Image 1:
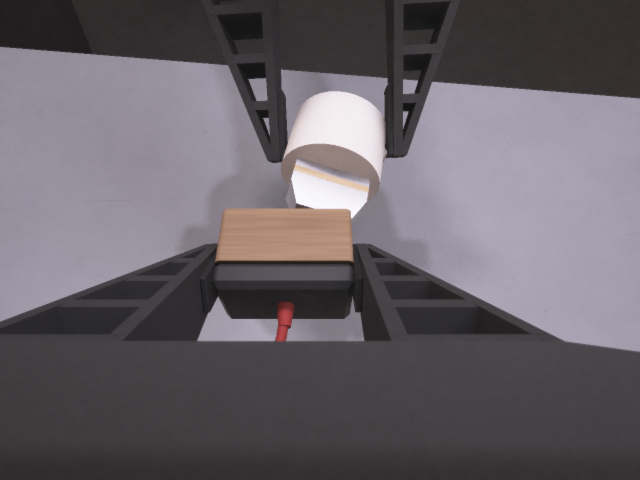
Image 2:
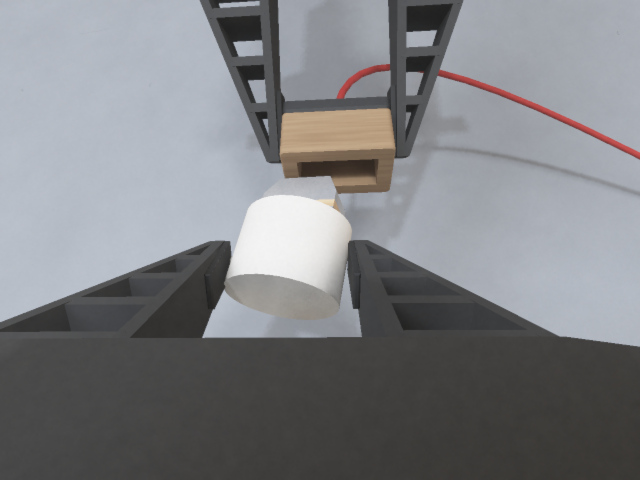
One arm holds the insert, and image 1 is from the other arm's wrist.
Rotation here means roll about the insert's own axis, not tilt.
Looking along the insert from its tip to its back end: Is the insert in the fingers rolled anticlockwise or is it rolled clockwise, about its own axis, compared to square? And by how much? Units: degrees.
Clockwise, 17°
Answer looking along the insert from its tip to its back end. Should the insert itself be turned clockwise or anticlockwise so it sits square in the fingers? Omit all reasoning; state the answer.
Anticlockwise
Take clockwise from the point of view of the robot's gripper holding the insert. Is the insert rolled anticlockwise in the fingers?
Yes
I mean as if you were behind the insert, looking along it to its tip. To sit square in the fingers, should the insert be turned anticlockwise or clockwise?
Clockwise
